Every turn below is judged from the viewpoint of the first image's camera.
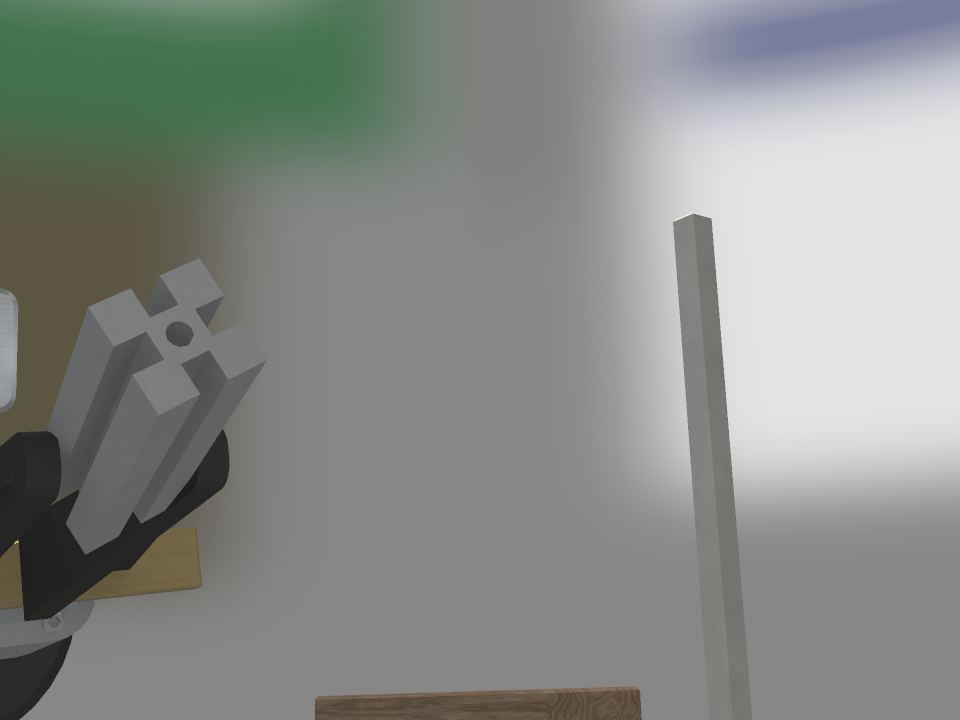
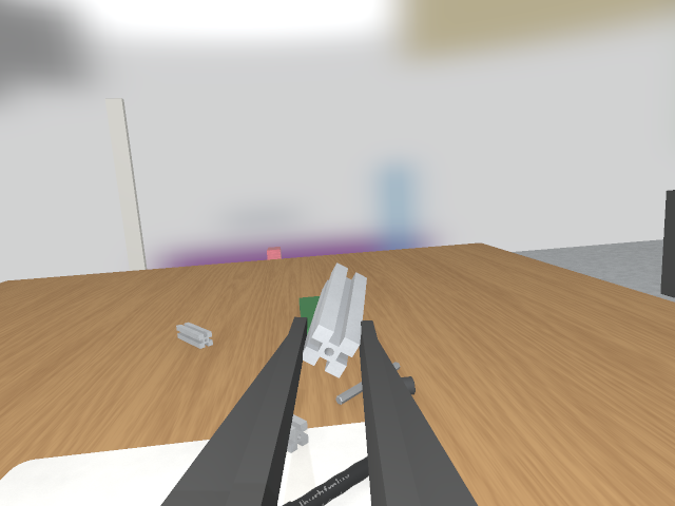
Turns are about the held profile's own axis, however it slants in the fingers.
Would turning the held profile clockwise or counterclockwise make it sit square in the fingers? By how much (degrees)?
24.0° clockwise
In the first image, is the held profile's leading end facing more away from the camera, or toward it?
Toward
